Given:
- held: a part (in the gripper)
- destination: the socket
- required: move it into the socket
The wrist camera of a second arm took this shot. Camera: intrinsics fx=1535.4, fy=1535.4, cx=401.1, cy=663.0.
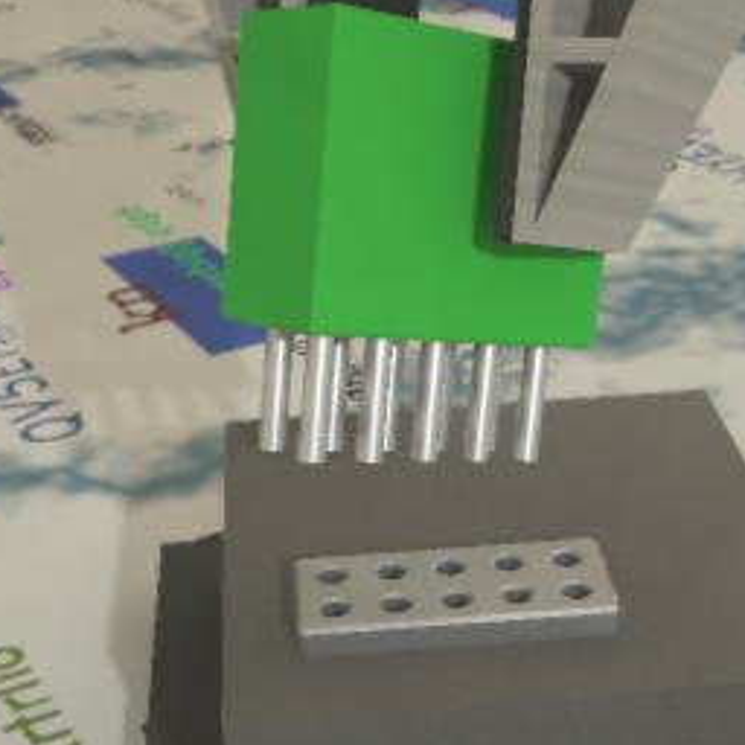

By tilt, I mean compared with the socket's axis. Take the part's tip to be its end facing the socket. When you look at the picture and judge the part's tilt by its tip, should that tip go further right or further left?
The tip should go further right.
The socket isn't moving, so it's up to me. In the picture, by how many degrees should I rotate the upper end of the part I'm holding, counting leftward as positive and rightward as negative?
7.0°
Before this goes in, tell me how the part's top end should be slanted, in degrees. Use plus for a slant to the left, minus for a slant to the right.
+7.0°
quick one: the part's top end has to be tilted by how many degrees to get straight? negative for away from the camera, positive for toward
+20.5°
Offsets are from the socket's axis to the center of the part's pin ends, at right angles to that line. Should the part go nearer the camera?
No
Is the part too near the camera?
Yes
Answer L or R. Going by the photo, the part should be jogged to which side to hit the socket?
R
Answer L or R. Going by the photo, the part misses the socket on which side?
L
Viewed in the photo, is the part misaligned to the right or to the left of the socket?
Left
